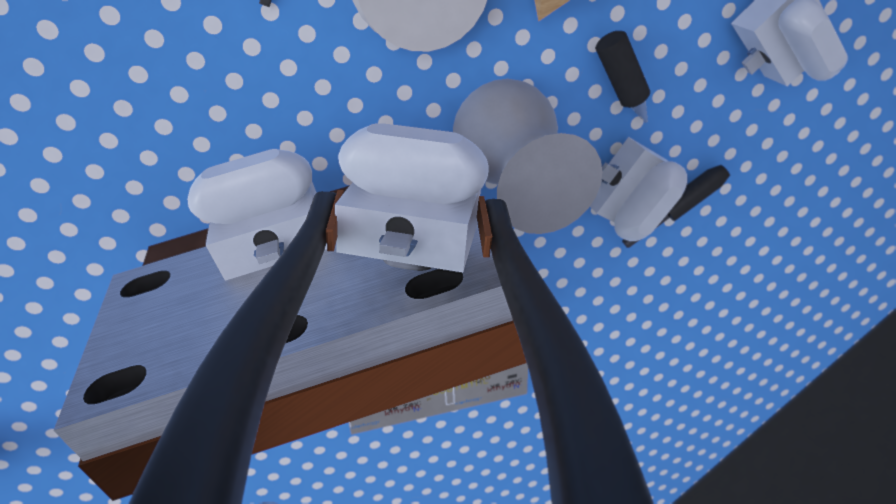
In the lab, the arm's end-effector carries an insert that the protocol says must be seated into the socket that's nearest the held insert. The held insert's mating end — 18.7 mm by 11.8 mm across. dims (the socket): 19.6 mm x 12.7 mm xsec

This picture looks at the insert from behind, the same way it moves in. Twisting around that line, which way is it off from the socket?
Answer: Clockwise.
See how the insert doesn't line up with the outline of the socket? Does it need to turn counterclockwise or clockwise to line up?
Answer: counterclockwise
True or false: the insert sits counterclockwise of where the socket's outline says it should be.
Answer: False.
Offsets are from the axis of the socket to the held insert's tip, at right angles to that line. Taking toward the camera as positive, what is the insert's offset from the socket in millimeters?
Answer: -9.0 mm
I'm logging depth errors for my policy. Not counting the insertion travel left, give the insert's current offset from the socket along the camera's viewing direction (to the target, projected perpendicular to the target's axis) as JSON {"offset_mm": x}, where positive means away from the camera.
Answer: {"offset_mm": 9.0}
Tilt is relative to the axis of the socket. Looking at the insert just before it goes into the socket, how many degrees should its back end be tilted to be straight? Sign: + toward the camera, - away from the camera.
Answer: +2°
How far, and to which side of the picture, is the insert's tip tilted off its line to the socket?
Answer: 16° to the left
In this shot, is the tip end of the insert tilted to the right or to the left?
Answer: It's tilted to the left.
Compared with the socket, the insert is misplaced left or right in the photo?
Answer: Left
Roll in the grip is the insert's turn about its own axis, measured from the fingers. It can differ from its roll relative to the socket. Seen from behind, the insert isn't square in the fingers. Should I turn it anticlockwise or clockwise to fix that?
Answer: anticlockwise
